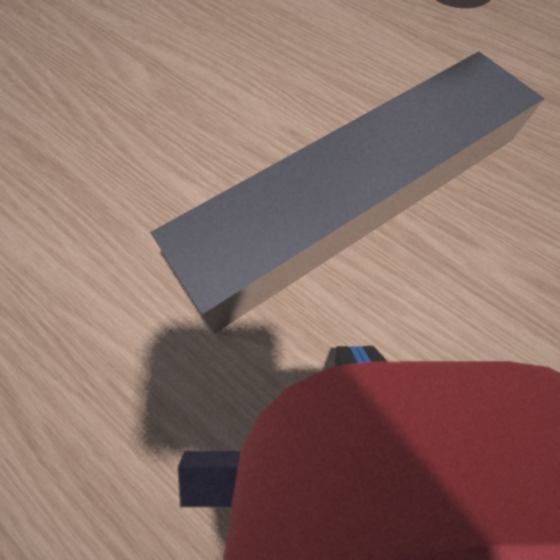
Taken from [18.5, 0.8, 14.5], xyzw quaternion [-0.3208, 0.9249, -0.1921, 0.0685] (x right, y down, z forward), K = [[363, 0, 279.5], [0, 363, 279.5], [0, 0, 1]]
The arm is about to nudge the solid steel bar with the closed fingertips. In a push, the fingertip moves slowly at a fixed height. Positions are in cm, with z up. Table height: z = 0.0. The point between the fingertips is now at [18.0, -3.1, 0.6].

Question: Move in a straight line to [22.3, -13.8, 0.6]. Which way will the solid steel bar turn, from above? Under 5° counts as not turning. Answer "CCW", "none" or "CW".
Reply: CCW

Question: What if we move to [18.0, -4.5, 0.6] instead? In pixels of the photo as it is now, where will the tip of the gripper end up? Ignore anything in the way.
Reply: [375, 328]

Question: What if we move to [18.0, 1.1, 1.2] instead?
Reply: [286, 455]
